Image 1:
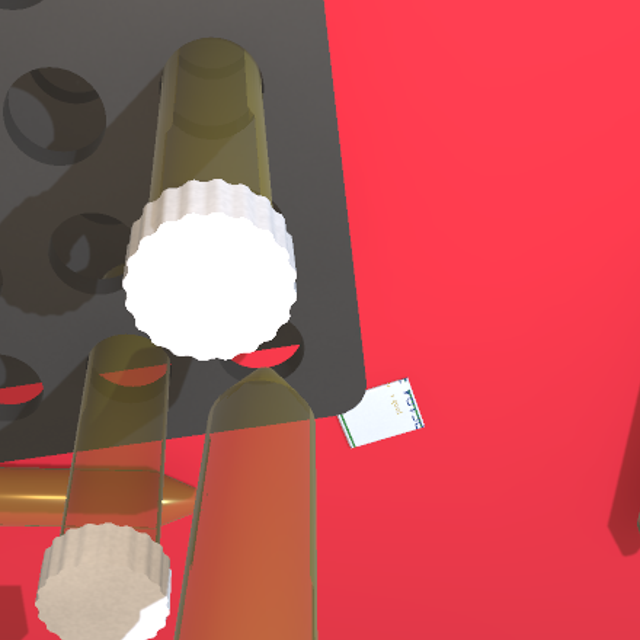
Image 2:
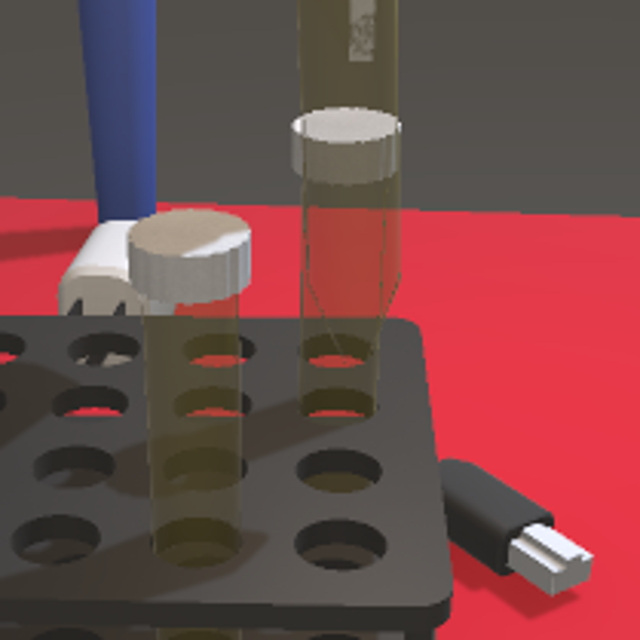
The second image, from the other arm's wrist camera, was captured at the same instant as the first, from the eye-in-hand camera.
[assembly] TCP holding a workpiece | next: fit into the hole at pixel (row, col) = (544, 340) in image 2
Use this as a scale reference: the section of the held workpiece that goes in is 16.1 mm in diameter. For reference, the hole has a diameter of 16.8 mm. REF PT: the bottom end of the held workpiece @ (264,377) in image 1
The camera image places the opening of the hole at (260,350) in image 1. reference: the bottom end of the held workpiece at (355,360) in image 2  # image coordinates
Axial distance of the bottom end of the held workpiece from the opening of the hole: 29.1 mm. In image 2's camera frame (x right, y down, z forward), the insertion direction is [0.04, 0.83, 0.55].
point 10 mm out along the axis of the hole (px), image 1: (262,381)
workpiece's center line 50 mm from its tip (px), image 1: (249,590)
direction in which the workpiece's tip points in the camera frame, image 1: [0.08, -0.54, 0.84]
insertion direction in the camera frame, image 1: [0.00, -0.63, 0.77]
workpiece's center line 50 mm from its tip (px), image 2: (348,71)
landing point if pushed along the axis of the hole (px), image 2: (350,499)
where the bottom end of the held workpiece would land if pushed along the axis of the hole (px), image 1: (258,281)
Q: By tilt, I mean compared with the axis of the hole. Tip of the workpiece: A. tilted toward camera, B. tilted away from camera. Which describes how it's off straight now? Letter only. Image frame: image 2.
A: A
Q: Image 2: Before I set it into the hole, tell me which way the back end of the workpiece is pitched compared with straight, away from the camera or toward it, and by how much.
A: Away from the camera by 7°
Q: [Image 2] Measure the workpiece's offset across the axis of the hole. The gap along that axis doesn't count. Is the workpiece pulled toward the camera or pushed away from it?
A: pushed
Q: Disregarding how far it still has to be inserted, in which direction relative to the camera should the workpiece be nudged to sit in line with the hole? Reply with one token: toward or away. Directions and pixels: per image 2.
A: toward
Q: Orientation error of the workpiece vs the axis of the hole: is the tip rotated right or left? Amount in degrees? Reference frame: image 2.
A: right, 3°
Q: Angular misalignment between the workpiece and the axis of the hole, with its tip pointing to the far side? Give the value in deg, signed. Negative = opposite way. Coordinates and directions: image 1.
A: 7
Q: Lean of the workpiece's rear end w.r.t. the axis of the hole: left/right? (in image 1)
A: left
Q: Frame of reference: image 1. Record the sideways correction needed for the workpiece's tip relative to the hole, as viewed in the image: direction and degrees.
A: Left, 4°
